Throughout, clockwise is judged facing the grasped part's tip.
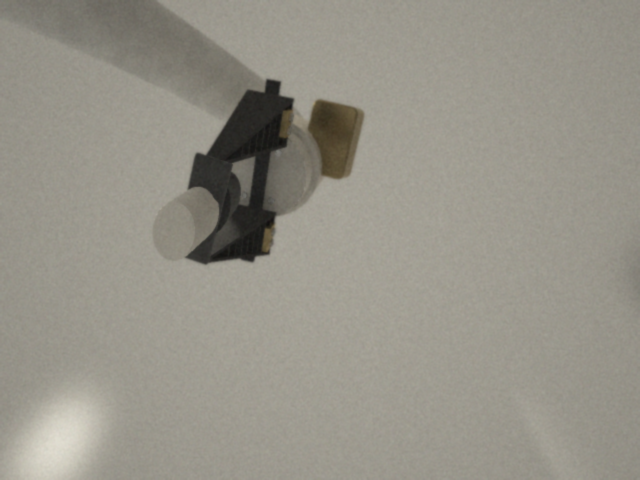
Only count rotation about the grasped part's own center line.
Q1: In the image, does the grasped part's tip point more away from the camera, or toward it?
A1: Toward
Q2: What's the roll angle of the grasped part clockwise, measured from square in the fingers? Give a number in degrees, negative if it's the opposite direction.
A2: 7
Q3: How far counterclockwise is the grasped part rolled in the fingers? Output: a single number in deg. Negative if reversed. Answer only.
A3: -7
